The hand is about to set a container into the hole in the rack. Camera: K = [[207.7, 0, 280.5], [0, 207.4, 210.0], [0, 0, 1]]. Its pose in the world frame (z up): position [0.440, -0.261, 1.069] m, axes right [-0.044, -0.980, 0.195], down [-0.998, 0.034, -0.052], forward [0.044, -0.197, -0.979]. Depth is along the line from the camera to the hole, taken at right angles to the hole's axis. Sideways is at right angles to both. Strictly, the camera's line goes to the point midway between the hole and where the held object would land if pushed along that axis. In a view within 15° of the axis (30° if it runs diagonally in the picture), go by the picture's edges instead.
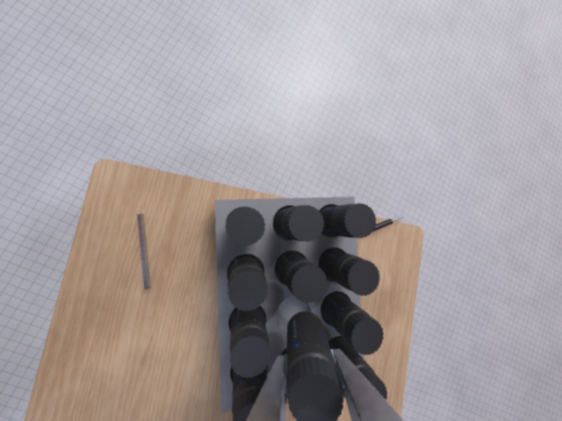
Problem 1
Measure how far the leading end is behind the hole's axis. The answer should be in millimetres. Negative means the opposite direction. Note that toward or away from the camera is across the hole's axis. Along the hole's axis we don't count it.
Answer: -3.9

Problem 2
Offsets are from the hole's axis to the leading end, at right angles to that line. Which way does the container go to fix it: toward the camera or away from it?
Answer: Away from the camera, 3.9 mm.

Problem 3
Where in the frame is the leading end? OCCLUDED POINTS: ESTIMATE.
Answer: [305, 328]

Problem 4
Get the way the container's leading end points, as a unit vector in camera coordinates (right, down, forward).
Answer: [0.03, 0.01, 1.00]

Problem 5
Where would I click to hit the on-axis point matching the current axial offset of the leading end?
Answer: [305, 333]

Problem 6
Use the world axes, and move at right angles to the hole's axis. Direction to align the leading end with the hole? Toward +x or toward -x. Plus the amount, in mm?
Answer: -x, 4.4 mm

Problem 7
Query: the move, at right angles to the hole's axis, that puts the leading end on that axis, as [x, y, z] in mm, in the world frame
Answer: [-4.4, -0.1, 0.0]

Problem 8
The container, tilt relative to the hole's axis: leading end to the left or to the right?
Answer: Right

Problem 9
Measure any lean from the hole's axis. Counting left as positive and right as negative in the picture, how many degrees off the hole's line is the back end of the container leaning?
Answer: 13°

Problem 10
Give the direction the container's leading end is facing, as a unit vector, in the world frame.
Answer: [0.04, -0.23, -0.97]

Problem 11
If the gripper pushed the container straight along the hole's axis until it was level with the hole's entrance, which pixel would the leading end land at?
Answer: [293, 309]

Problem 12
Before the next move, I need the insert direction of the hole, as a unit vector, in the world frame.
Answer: [0.00, 0.00, -1.00]

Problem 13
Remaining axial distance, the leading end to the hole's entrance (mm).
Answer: 35.2 mm

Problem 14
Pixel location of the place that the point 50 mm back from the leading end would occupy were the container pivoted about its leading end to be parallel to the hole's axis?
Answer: [332, 372]

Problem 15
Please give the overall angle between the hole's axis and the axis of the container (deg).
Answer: 13°
